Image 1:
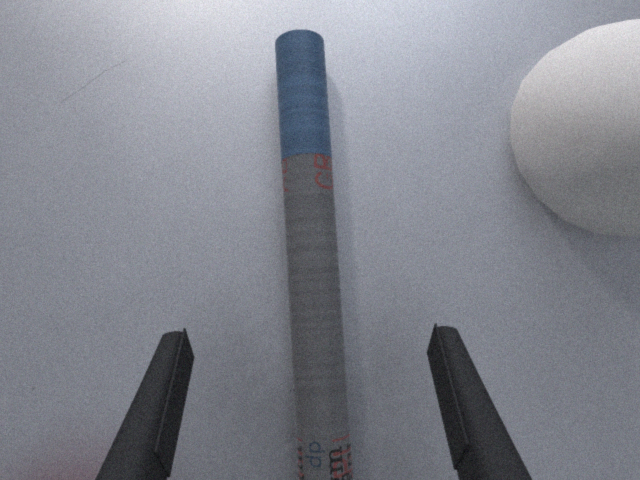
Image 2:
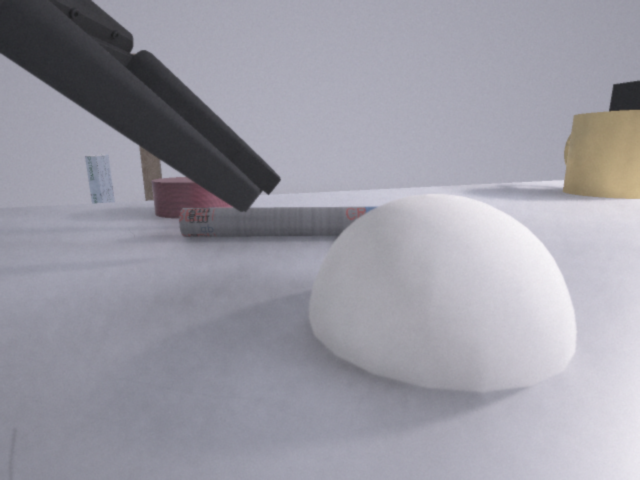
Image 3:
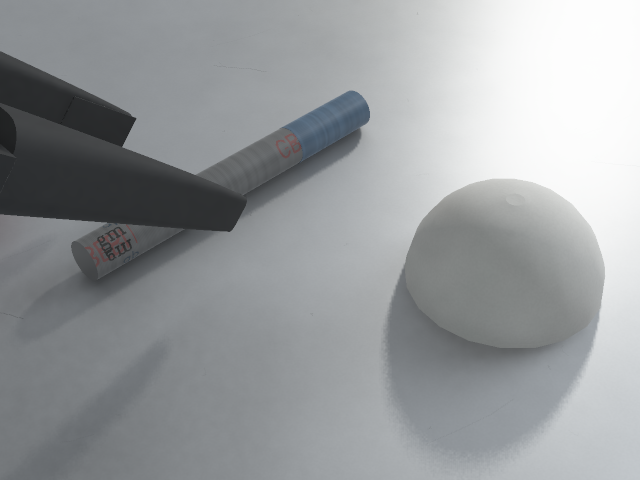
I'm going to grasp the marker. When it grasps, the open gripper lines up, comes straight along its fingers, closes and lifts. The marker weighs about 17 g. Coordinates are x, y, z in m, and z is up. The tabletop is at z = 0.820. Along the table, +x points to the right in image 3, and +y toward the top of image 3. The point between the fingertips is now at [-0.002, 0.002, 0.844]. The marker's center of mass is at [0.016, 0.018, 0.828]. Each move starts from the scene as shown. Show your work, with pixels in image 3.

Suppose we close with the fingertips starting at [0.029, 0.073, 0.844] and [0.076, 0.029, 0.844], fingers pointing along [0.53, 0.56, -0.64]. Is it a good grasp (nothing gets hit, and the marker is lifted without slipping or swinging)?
Open fingertips: [271, 67] and [386, 126]
Their height above the table: 0.024 m
Way in: clear.
Between the pads: nothing. They close 0.004 m to the side of it.
Answer: No

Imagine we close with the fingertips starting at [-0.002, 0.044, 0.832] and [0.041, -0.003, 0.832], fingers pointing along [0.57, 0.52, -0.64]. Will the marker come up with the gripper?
Open fingertips: [192, 131] and [295, 203]
Their height above the table: 0.012 m
Way in: clear.
The fingers overlap it by 0.014 m from their tips.
Width at the pads: 0.015 m
Once gripped, the pads press on it head-on.
Weight: about 17 g
Center of mass: [234, 176]
The pads can hold that.
Answer: Yes

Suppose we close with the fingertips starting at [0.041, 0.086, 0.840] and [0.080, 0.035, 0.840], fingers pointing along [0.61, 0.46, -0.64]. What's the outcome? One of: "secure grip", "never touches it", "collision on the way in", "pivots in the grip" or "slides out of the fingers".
Open fingertips: [299, 61] and [393, 127]
Their height above the table: 0.020 m
Way in: clear.
The fingers overlap it by 0.001 m from their tips.
They meet a corner or a slope.
That's too steep for friction to hold.
Answer: slides out of the fingers
